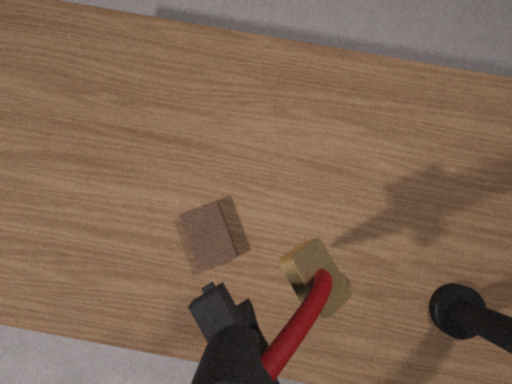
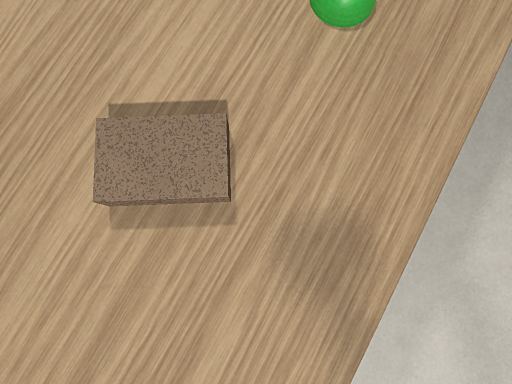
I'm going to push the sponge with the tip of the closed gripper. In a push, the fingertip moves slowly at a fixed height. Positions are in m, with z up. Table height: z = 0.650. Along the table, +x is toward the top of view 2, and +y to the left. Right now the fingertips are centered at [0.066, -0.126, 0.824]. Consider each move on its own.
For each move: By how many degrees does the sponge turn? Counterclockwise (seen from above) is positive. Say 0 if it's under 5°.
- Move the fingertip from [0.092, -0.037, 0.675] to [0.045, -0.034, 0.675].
0
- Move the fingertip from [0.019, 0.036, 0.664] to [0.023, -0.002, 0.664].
0
